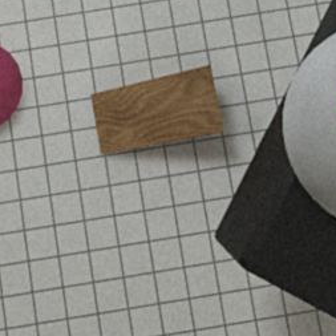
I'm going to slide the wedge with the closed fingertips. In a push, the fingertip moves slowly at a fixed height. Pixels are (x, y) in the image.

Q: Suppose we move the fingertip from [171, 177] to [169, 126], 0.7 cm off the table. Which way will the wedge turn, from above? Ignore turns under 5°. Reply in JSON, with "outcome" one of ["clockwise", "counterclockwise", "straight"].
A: {"outcome": "straight"}
